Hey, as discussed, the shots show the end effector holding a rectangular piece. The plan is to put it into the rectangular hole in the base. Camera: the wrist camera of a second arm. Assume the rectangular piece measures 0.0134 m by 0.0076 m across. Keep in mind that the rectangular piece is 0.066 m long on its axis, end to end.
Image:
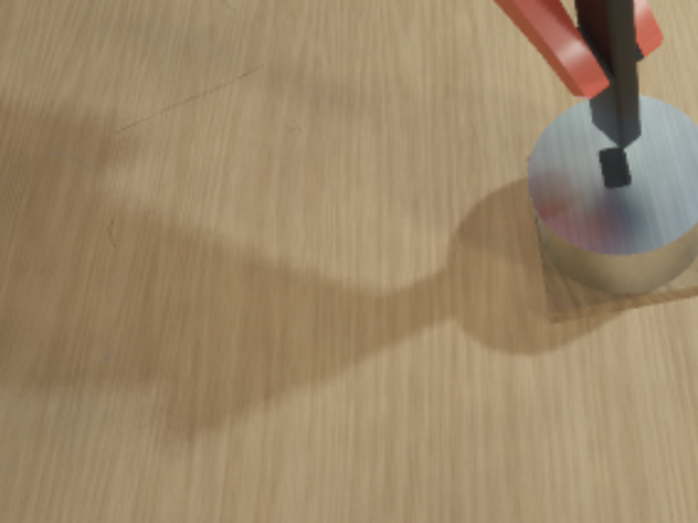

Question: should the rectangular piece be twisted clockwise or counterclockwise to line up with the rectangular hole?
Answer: clockwise
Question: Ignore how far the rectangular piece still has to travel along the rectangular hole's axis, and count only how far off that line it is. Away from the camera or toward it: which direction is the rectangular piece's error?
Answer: Away from the camera.
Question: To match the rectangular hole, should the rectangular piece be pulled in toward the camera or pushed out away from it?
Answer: Pulled in
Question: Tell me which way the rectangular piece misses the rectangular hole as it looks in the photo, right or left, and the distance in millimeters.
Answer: Right, 1 millimeter
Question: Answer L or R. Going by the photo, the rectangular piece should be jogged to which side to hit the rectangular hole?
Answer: L
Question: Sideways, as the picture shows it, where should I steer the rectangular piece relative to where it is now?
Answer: Further left
